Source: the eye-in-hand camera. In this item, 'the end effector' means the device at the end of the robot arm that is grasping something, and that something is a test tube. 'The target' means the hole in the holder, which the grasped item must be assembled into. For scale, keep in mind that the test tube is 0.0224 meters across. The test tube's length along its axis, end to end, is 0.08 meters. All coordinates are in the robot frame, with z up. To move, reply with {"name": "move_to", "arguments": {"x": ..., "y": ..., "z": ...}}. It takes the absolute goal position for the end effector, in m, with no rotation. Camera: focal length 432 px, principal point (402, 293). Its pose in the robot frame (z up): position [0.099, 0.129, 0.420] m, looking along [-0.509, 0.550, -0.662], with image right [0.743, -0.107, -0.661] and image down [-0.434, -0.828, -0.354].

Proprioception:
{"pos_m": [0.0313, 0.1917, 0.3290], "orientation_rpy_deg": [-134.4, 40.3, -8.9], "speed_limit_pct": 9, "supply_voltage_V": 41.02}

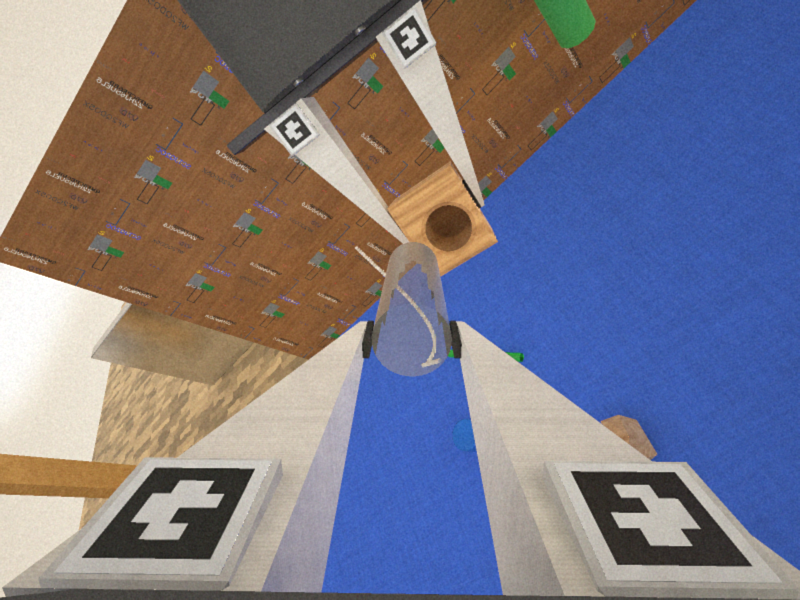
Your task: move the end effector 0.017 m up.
{"name": "move_to", "arguments": {"x": 0.0313, "y": 0.1917, "z": 0.3460}}
